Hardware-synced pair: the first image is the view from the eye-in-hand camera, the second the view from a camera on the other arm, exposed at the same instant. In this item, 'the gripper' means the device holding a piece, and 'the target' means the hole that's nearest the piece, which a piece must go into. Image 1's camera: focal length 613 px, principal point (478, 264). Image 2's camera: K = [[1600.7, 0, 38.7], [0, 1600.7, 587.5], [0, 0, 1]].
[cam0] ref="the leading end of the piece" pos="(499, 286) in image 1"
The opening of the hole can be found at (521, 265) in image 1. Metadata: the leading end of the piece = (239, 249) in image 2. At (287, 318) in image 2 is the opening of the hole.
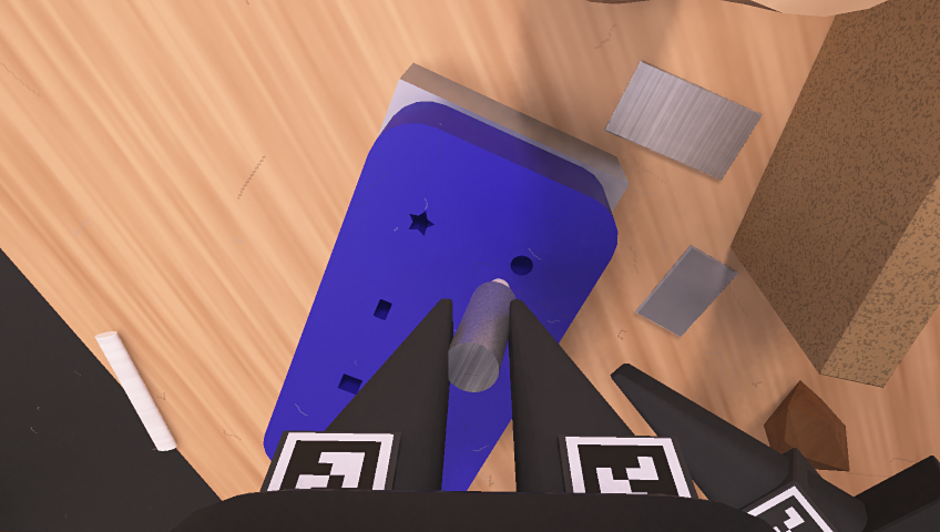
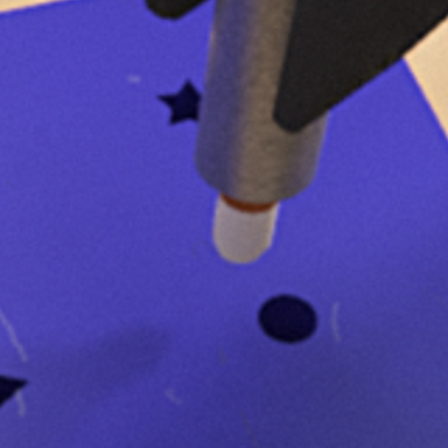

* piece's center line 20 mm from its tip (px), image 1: (487, 322)
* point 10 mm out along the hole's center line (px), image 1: (521, 285)
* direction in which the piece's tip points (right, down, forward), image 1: [0.17, -0.35, 0.92]
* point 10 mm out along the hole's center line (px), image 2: (305, 250)
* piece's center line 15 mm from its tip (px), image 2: (264, 110)
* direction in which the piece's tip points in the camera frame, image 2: [-0.04, 0.60, 0.80]
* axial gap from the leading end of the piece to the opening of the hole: 7 mm
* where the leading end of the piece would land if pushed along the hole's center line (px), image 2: (229, 296)
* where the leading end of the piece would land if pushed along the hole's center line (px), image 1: (500, 273)
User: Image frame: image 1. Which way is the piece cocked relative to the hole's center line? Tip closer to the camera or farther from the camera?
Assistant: farther
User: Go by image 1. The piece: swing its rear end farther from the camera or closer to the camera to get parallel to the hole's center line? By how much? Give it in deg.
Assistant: 7° farther
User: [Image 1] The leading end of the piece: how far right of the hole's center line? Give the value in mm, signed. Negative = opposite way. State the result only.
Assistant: -5
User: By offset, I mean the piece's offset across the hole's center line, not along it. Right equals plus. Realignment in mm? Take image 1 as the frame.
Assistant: 5 mm
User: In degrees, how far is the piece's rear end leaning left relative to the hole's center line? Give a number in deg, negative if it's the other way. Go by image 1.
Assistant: 6
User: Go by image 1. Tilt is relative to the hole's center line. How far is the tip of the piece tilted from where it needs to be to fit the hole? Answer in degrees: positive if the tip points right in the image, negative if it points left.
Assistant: +6°
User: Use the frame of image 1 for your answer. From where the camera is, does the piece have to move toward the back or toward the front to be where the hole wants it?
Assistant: front
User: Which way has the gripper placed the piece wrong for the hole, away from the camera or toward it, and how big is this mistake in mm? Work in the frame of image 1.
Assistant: Away from the camera, 2 mm.
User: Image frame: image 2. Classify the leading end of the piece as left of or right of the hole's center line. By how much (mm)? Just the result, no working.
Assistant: 6 mm left
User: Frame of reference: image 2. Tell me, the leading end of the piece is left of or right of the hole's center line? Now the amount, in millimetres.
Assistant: 6 mm left
